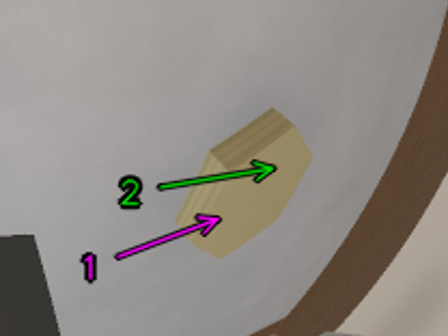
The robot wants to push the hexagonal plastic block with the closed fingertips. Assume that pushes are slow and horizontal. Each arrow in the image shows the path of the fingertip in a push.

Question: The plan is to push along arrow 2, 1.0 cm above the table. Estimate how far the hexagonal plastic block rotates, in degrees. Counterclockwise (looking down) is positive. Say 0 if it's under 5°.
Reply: -23
